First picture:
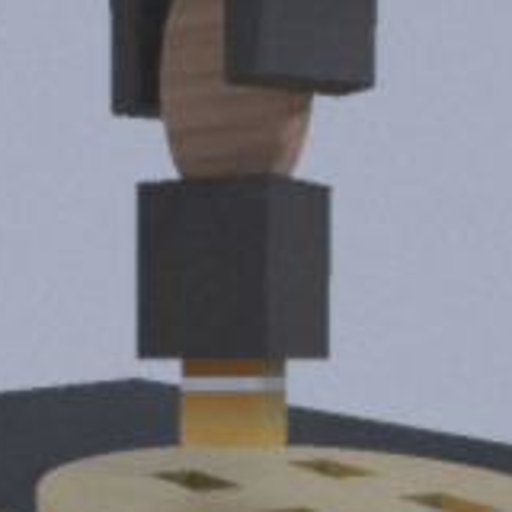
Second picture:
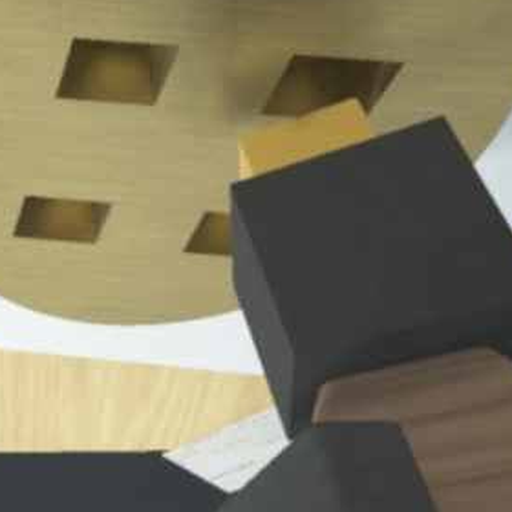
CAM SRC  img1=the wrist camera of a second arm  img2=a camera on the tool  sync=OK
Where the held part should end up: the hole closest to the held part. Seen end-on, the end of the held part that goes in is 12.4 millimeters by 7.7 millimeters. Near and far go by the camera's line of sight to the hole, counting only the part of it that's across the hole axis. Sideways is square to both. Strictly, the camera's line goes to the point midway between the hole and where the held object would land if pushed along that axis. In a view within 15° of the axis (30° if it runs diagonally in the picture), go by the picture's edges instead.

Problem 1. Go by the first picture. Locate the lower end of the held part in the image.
(233, 446)
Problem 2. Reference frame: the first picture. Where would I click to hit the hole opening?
(195, 480)
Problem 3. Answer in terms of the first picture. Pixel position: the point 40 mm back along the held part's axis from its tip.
(235, 148)
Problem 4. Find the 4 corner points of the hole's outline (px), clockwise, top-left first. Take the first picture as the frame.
(147, 474), (194, 469), (245, 487), (197, 491)
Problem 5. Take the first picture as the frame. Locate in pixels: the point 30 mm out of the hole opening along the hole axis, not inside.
(206, 262)
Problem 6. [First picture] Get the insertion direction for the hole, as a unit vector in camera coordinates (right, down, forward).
[-0.03, 0.96, 0.28]
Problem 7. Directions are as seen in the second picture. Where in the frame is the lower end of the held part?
(293, 140)
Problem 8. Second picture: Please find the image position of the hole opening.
(329, 89)
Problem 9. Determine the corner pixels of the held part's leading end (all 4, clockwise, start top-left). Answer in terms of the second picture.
(240, 136), (352, 98), (346, 144), (241, 178)
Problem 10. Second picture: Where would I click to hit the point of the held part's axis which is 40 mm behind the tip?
(418, 416)
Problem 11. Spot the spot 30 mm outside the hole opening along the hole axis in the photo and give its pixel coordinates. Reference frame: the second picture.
(391, 267)
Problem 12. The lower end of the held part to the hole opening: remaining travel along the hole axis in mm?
5.2 mm
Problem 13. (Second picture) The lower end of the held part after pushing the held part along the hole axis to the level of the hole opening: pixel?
(286, 114)
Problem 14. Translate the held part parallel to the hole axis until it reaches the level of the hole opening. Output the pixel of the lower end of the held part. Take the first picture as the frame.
(230, 482)
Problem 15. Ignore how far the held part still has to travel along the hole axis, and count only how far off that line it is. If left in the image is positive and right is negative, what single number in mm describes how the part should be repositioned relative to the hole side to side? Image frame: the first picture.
+4.9 mm
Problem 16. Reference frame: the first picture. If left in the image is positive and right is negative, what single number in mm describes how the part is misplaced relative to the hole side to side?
-4.9 mm
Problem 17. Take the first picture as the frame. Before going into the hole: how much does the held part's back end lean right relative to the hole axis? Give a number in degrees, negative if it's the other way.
-3
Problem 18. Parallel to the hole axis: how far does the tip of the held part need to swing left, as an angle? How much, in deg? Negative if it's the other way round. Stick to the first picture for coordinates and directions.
3
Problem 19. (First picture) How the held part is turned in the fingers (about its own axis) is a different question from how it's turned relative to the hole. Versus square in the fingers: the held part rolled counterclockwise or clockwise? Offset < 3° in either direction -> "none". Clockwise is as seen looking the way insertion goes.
Counterclockwise
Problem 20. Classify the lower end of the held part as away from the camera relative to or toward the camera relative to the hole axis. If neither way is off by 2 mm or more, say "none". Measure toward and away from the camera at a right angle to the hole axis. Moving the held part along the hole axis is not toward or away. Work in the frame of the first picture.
none
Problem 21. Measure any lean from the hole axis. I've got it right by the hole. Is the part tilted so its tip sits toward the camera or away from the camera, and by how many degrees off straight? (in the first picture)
Tip toward the camera, 8°
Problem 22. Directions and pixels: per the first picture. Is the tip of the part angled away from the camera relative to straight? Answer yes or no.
no
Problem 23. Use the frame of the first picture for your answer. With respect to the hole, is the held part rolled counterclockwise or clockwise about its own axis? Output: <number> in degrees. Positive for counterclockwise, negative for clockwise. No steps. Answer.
27
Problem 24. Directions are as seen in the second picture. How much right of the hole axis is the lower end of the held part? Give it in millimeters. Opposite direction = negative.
-4.9
